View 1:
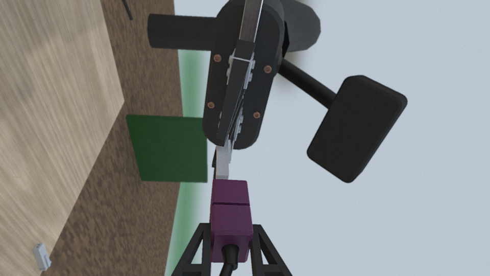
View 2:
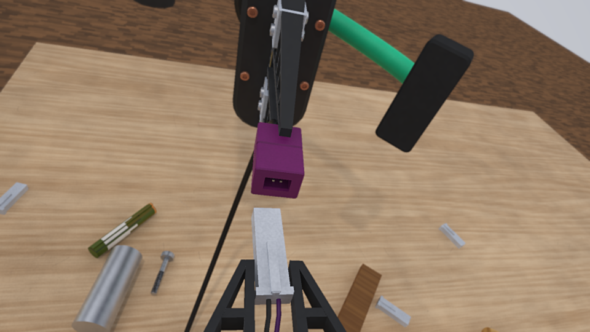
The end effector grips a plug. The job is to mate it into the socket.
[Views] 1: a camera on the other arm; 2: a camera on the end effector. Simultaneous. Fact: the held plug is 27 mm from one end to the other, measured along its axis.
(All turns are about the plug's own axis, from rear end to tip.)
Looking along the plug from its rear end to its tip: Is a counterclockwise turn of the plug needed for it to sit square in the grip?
yes
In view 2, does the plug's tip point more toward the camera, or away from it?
away
